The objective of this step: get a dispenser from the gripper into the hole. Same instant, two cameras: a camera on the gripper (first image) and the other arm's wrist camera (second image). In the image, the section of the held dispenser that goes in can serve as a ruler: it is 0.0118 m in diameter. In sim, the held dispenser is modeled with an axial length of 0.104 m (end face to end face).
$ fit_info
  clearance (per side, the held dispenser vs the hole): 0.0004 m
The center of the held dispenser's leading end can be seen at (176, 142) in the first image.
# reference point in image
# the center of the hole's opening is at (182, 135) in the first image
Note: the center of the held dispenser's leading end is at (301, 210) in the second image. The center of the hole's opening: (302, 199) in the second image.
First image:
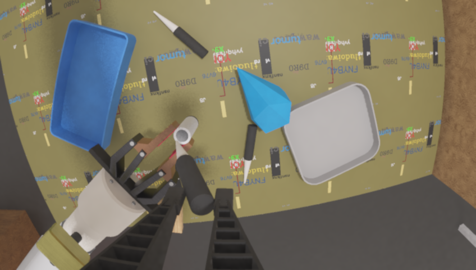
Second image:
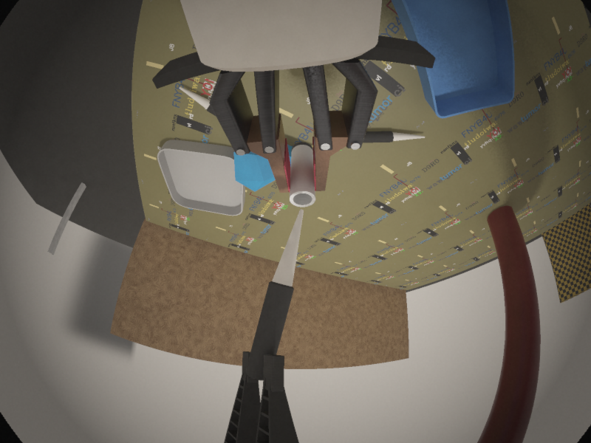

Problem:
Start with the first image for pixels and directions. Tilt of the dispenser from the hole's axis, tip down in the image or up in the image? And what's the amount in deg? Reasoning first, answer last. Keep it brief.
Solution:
Tip at (176, 142)
50 mm back along its center line: (186, 165)
If it were straight, that would be at (161, 164)
The difference has a component of 2.5 px down in the image
At about 1.24 px/mm, that's 2.5 / 1.24 = 2.0 mm
Its tail end leans asin(2.0 / 50) = 2° that way, so its tip points up in the image
Answer: Up, 2°
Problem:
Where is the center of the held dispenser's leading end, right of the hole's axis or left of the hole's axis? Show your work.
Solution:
Tip at (176, 142), hole at (182, 135)
Gap along the axis ≈ 11.2 mm
Pushed straight in, it lands at (179, 138)
Its miss has a component of 2.7 px left
Scale that way ≈ 1.0 px/mm
Offset = 2.7 / 1.0 = 2.7 mm
Answer: Left
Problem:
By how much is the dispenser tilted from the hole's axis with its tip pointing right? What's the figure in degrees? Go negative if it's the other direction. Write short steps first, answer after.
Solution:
Tip at (176, 142)
50 mm back along its center line: (186, 165)
If it were straight, that would be at (161, 164)
The difference has a component of 23.1 px right
At about 1.29 px/mm, that's 23.1 / 1.29 = 17.9 mm
Its tail end leans asin(17.9 / 50) = 21° that way, so its tip points left
Answer: -21
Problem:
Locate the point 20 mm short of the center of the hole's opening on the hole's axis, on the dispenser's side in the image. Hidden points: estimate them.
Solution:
(177, 142)
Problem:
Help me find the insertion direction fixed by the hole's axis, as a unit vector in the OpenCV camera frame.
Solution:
[0.00, -0.30, 0.96]
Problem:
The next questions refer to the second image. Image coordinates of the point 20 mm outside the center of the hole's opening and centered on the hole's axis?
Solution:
(302, 225)
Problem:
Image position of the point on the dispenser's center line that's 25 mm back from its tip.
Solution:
(291, 249)
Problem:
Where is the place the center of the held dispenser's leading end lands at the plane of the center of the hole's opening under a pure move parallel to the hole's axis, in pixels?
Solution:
(301, 195)
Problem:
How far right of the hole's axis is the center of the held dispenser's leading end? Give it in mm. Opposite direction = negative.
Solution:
-0.5
